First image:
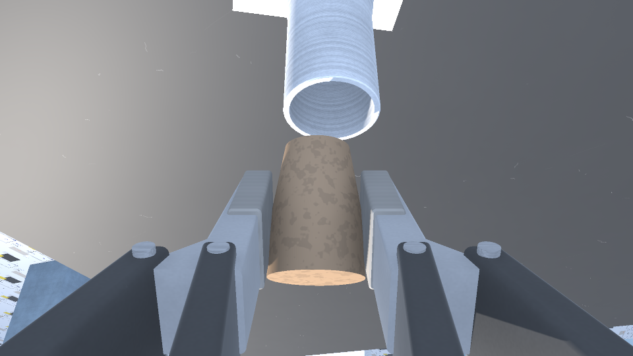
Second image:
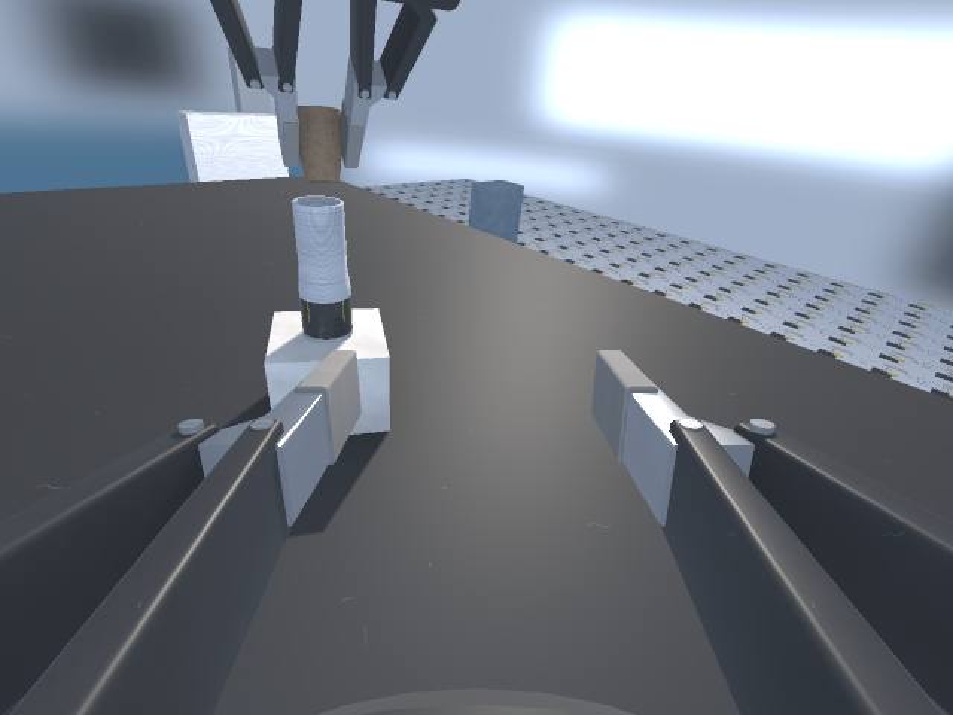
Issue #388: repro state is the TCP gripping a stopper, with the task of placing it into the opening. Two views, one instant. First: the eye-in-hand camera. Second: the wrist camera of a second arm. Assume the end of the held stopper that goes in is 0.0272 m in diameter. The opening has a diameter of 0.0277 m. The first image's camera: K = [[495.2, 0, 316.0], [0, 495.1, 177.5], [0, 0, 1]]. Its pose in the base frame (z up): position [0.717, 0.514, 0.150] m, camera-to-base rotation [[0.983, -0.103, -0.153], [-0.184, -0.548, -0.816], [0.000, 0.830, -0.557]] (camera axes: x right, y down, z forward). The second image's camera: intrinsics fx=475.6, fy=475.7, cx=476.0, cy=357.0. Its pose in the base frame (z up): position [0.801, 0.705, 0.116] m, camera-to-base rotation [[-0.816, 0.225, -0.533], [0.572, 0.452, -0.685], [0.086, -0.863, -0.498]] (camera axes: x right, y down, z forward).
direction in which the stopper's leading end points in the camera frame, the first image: [0.01, -0.94, 0.35]
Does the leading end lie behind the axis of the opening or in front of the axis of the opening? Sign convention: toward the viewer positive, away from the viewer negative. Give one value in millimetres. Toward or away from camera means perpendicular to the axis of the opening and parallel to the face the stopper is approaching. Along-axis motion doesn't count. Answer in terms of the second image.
-6.4
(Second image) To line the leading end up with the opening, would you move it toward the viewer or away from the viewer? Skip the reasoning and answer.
toward
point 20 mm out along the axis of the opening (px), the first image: [332, 161]
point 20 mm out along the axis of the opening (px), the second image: [315, 167]
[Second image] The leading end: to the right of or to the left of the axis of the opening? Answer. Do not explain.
right
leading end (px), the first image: [317, 148]
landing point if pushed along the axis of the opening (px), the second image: [324, 199]
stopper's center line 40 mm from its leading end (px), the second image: [316, 112]
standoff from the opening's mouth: 10.6 mm
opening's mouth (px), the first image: [331, 111]
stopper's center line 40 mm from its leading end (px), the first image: [316, 273]
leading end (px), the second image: [323, 181]
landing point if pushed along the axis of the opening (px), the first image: [317, 123]
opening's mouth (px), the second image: [318, 201]
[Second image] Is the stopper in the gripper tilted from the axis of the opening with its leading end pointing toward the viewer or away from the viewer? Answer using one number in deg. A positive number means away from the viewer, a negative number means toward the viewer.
-13
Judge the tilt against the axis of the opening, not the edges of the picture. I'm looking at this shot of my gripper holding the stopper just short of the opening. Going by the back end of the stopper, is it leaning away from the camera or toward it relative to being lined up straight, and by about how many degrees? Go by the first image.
Away from the camera, 13°
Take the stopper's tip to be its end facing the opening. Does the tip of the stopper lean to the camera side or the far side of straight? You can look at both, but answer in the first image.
It leans to the camera side, by 13°.
